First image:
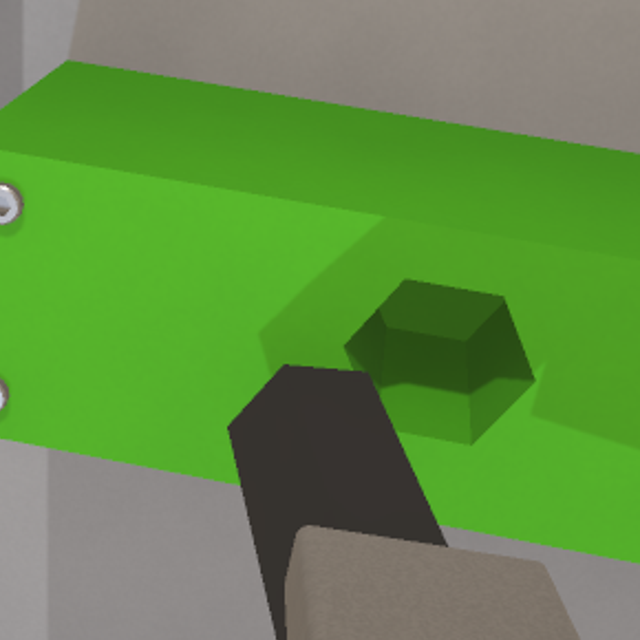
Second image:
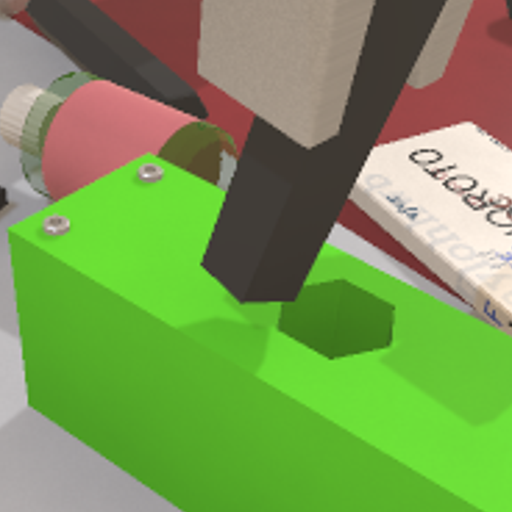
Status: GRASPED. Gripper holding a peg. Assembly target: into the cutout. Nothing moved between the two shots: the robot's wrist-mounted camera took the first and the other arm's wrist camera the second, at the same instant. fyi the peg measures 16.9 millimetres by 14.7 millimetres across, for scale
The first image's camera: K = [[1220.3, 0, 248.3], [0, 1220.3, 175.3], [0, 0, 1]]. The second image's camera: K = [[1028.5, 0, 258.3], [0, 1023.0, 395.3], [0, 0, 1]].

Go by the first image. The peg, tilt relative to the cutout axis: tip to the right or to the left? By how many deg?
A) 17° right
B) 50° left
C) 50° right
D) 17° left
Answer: D
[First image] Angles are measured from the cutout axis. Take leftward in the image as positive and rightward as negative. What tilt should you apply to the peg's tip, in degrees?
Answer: -17°
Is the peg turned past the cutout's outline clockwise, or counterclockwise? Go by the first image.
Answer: clockwise
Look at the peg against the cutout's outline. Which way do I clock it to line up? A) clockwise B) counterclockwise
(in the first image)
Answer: B
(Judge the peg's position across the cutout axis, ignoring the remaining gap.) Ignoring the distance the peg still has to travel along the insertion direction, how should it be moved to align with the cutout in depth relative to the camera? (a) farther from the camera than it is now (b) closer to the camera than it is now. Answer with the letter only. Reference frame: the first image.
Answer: b
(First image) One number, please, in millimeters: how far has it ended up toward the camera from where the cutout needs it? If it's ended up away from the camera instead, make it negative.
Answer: -5.3 mm
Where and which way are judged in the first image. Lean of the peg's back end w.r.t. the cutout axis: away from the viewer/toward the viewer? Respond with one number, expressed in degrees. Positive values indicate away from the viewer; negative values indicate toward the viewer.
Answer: 3
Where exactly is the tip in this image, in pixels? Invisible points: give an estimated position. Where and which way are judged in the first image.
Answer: [310, 429]
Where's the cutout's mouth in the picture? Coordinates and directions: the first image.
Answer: [438, 363]
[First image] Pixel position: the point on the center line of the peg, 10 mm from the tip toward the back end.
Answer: [330, 490]
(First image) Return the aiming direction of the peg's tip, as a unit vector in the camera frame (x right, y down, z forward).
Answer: [-0.14, -0.36, 0.92]
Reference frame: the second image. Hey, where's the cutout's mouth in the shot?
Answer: [336, 317]
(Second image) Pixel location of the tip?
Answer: [253, 265]
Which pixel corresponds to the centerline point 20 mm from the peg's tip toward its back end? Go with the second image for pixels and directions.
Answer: [295, 168]
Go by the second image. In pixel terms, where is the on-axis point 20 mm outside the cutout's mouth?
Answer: [354, 205]
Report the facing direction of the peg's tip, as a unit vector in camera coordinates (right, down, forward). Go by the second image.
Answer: [-0.28, 0.54, 0.80]
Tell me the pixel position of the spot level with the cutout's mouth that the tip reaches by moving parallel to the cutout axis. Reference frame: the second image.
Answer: [250, 302]
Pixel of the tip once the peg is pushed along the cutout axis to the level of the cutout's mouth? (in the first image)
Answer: [316, 396]
